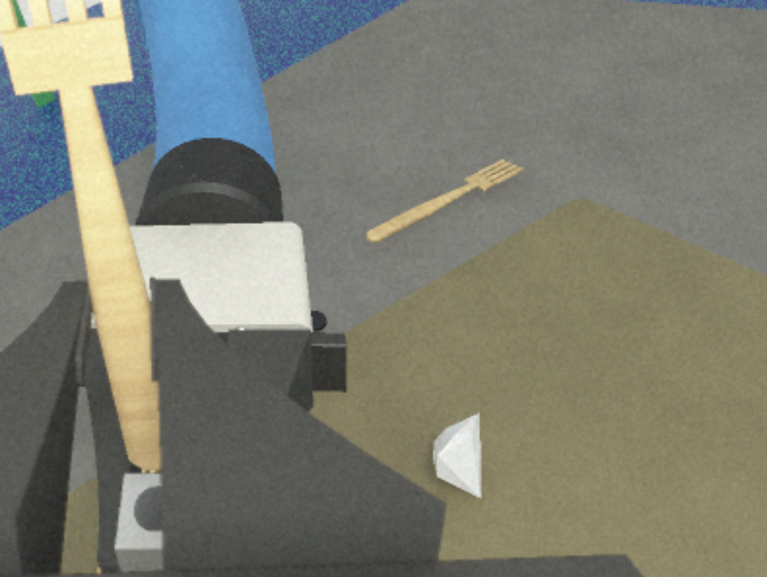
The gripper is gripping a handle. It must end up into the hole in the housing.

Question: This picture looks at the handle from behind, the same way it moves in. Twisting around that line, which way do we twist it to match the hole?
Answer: Clockwise.

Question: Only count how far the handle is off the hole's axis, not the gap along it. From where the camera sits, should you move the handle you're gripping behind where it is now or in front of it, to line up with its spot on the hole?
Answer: Behind

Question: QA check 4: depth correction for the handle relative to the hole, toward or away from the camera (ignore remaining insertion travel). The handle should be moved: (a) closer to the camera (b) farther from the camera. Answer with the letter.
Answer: b
